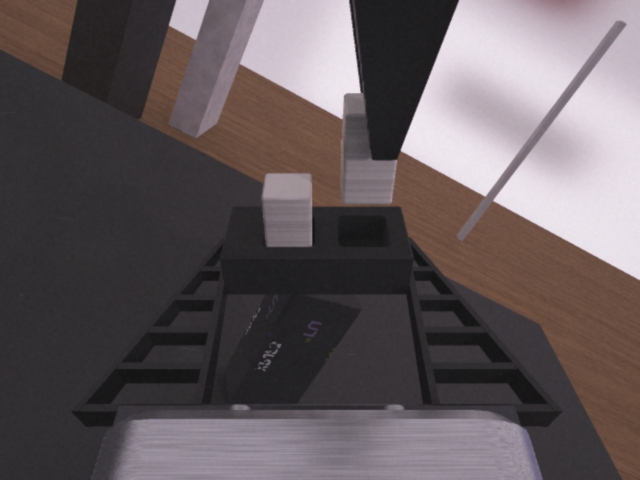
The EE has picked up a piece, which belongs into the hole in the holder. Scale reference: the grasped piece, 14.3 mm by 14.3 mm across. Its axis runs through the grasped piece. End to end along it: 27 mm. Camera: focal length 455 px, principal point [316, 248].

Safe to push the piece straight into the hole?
Yes. It's lined up and straight, so slide it straight in.
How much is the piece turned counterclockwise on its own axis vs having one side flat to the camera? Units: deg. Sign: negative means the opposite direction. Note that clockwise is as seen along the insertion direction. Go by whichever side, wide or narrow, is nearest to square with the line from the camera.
7
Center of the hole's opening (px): [363, 230]
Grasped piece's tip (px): [364, 191]
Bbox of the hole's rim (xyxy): [336, 215, 391, 247]
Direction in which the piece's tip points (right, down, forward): [0.00, 0.76, 0.65]
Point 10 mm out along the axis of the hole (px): [365, 204]
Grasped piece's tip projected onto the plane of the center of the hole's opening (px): [361, 231]
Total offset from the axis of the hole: 0 mm
